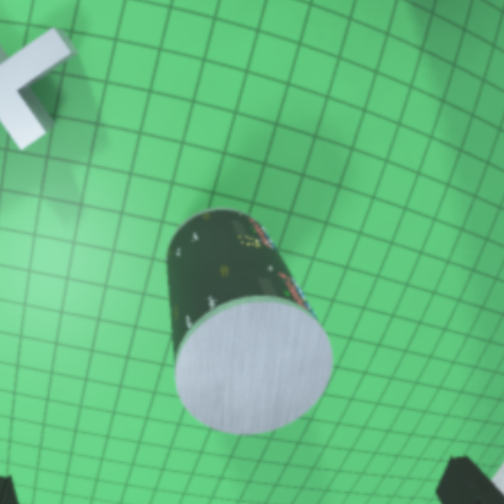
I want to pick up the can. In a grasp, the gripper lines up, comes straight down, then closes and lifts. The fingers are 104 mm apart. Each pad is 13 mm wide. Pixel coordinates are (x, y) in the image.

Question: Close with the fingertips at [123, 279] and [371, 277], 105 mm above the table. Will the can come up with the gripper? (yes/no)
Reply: no
